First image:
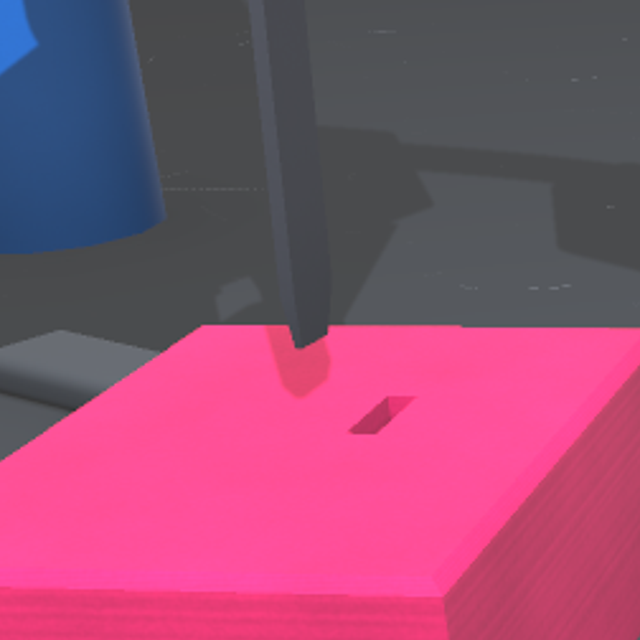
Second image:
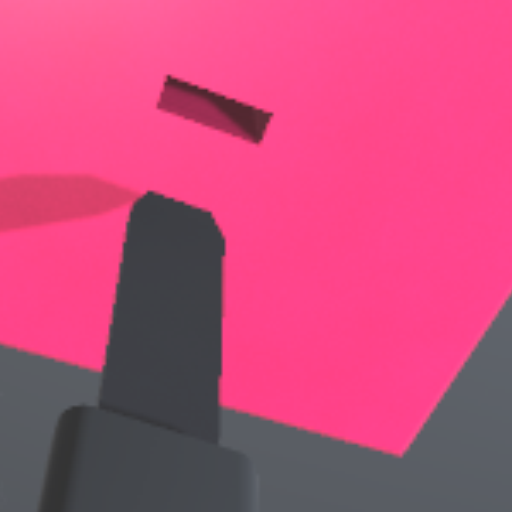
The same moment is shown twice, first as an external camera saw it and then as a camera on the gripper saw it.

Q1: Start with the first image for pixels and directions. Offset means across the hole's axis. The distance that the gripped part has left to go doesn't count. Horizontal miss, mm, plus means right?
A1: -8.3 mm

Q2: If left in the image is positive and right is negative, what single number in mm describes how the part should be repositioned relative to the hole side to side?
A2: -8.3 mm

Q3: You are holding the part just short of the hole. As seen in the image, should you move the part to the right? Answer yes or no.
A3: Yes

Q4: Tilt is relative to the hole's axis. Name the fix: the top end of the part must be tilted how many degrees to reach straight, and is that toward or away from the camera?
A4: 4 degrees toward the camera

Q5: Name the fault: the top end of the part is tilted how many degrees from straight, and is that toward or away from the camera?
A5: 4 degrees away from the camera

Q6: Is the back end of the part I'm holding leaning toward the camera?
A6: No.

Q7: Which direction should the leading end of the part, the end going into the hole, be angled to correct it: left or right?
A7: right

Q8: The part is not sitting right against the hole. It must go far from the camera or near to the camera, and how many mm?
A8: Near to the camera, by 6.3 mm.
